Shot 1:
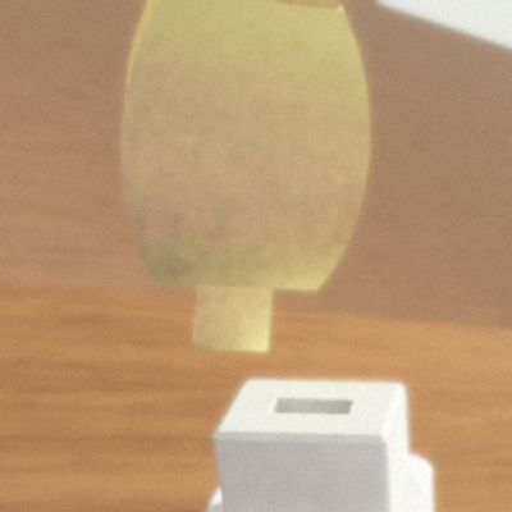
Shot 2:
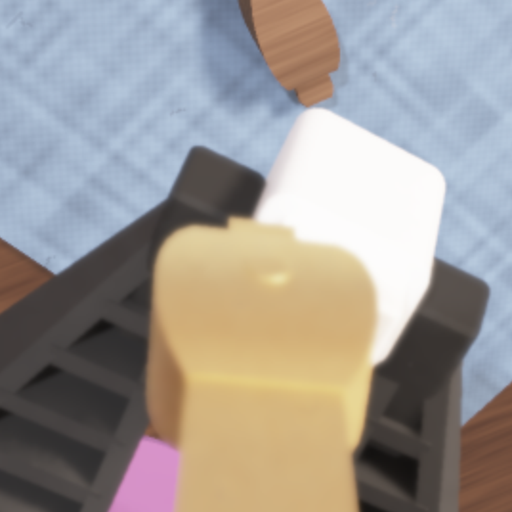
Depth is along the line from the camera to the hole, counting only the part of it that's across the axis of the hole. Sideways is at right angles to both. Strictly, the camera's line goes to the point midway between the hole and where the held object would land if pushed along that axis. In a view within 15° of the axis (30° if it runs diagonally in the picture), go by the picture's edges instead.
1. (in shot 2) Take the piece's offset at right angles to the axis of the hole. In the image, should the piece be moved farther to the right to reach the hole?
Yes
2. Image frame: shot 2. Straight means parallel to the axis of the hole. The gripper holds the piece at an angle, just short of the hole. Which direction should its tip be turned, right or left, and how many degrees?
Right, 10 degrees
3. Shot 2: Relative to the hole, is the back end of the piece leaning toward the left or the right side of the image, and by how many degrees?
Toward the right side, 10 degrees
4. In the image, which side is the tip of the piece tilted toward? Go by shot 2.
Left
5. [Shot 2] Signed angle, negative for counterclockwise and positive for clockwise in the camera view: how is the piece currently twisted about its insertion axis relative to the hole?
-18°
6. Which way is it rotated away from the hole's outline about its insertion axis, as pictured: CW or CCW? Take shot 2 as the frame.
CCW
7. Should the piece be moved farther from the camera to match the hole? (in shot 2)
Yes
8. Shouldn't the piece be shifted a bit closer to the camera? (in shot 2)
No
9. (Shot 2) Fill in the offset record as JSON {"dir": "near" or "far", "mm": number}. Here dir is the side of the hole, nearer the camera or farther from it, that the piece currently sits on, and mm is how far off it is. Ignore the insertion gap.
{"dir": "near", "mm": 6.5}
